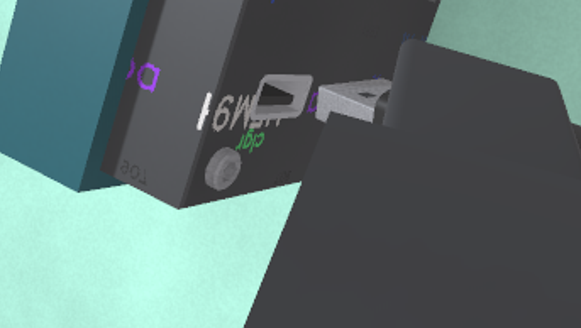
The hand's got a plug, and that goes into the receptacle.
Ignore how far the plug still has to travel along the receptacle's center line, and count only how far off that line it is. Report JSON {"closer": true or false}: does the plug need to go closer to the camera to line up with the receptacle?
{"closer": false}
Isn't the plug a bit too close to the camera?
Yes
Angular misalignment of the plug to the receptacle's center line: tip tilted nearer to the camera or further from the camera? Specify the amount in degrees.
20 deg further
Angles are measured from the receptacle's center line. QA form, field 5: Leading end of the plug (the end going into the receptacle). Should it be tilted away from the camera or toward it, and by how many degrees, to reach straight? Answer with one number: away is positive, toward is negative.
-20°
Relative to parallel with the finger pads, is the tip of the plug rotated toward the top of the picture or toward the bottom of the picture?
down
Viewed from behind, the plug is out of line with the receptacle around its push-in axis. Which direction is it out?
Counterclockwise
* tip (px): (349, 97)
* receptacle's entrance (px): (282, 96)
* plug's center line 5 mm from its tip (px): (375, 107)
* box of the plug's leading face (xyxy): [314, 77, 383, 118]
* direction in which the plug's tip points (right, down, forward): [-0.76, -0.32, 0.57]
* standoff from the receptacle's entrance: 10 mm
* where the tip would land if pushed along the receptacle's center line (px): (289, 71)
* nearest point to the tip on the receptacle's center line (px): (342, 123)
